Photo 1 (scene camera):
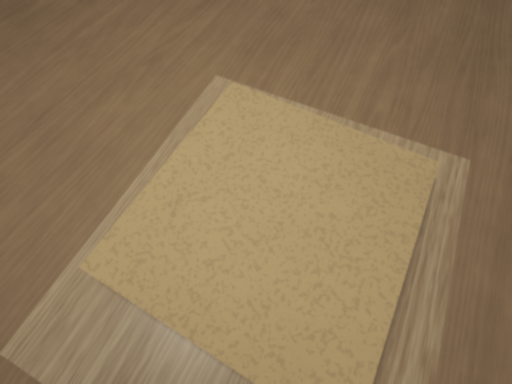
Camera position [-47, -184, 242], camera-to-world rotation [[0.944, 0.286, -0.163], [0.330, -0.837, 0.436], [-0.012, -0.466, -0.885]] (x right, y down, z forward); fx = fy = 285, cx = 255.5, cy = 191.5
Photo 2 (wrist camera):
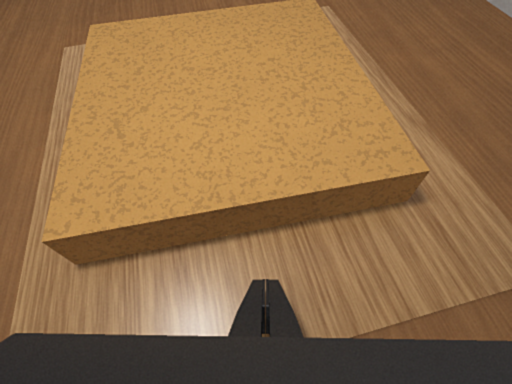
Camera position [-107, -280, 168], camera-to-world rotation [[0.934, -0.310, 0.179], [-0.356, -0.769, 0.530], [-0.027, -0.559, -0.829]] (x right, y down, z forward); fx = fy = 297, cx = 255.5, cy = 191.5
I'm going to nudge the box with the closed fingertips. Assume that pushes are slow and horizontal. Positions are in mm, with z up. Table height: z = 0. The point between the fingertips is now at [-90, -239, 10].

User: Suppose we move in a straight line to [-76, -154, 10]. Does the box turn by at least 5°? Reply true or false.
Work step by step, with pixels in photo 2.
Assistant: The push goes from [265, 290] to [238, 165].
In photo 2, it goes mostly up.
The center of mass is at [223, 98]. Projected to the push's height, it's at [224, 105].
The push's line passes through the center of mass.
Pushing up, through the center of mass, slides it with almost no turn.
Answer: false

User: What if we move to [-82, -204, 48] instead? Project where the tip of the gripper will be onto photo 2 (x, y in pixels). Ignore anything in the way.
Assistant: [253, 194]

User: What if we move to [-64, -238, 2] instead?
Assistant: [307, 275]

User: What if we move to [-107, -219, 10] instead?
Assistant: [223, 267]
